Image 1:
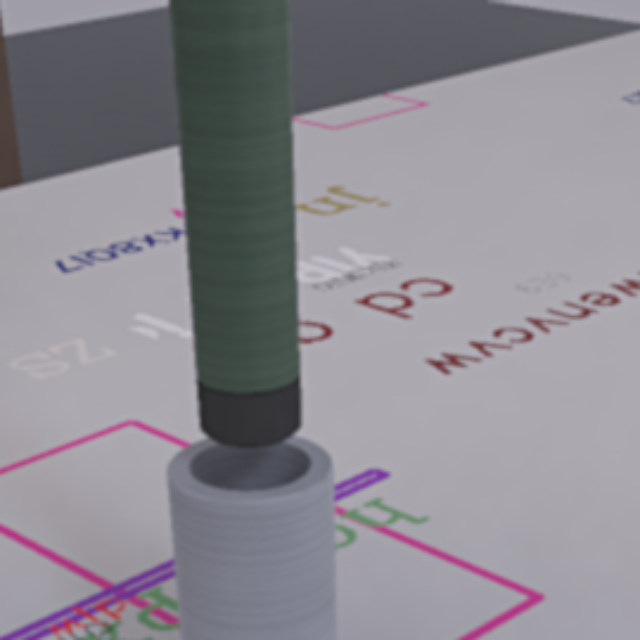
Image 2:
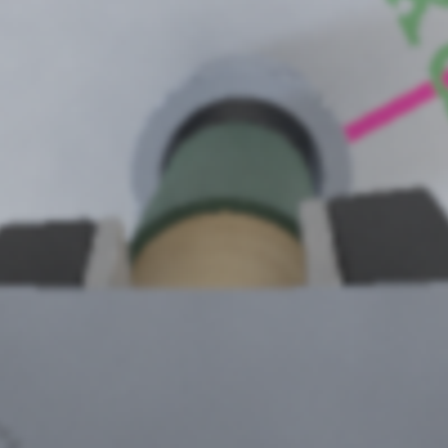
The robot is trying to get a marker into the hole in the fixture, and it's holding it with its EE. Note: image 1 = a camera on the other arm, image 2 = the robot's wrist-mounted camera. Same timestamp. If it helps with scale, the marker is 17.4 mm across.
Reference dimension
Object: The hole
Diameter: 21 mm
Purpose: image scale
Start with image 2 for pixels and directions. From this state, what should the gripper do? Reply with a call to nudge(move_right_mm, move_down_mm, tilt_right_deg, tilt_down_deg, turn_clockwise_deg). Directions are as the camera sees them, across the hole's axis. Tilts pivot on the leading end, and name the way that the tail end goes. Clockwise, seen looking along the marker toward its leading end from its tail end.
nudge(0.4, -0.4, 0, 0, 0)

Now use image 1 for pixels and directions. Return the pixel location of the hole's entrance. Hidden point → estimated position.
(250, 464)

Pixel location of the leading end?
(251, 428)

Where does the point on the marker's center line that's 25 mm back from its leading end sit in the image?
(243, 282)

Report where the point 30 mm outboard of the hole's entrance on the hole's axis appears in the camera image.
(240, 291)

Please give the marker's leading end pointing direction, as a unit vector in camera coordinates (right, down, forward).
[0.01, 0.83, 0.56]

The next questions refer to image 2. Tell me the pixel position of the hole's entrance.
(241, 176)

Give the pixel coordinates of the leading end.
(238, 186)

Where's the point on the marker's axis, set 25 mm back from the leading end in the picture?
(235, 214)

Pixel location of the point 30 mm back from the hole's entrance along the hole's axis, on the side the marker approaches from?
(239, 208)

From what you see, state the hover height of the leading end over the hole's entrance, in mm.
6.6

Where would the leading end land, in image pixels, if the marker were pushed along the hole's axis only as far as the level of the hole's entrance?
(238, 180)

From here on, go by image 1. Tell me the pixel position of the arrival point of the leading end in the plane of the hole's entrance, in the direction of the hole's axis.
(253, 464)
